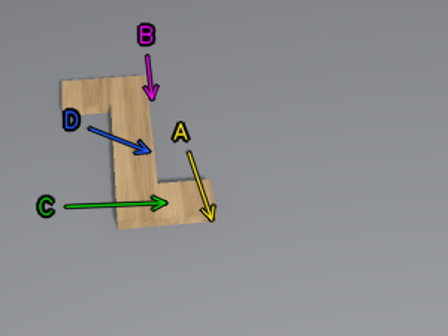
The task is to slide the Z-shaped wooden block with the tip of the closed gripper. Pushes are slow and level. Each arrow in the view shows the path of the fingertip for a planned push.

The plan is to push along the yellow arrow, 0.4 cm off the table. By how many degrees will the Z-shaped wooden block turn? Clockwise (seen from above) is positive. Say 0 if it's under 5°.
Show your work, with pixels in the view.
The push goes from [188, 152] to [211, 219].
In the view, it goes mostly down.
The center of mass is at [133, 145].
The push's line passes right of the center of mass.
Pushing down, right of the center of mass, turns it clockwise.
Answer: 12
